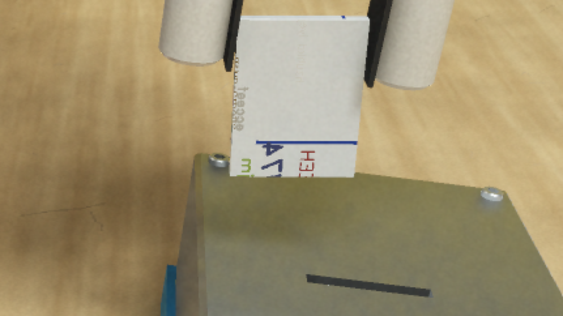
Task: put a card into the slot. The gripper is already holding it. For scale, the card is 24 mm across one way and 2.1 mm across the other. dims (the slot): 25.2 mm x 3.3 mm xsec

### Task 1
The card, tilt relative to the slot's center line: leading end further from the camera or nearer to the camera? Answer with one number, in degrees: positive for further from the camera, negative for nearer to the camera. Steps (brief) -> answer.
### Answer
If it were straight, the card would be seen about 66° from end-on
It's seen about 65° from end-on
Its back end leans 66 - 65 = 1° nearer to the camera, so its leading end points further from the camera
=> 1
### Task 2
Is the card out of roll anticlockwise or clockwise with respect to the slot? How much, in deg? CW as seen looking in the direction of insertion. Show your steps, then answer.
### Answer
Across its leading end, its midline runs from (229, 174) to (353, 175)
Matched to the slot, that would run from (229, 173) to (353, 176)
So it's rolled about 2° anticlockwise
=> 2° anticlockwise
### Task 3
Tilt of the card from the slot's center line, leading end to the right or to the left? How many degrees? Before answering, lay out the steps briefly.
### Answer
Leading end at (291, 175)
30 mm back along its center line: (302, 27)
If it were straight, that would be at (320, 28)
The difference has a component of 18.0 px to the left
At about 5.49 px/mm, that's 18.0 / 5.49 = 3.3 mm
Its back end leans asin(3.3 / 30) = 6° that way, so its leading end points to the right
=> 6° right
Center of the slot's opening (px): (369, 285)
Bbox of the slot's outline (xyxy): [305, 274, 433, 297]
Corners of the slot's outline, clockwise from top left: (305, 274), (430, 289), (433, 297), (307, 282)
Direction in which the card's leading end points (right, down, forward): [0.00, 0.89, 0.46]
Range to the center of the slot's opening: 24.8 cm
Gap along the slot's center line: 19.7 mm
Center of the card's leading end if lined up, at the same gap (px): (391, 197)
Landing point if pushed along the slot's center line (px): (273, 262)
